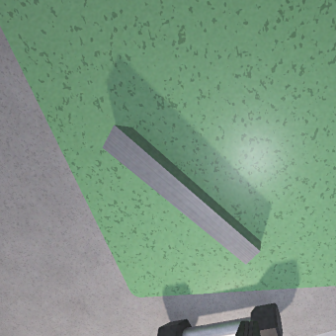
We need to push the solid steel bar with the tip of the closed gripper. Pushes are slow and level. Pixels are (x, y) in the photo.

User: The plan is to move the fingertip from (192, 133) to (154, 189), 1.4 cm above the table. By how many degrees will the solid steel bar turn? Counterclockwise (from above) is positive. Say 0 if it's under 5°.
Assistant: 24

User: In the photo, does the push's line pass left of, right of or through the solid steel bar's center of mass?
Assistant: Left of it

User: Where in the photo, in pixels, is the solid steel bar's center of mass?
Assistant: (193, 201)

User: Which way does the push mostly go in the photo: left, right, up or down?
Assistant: down
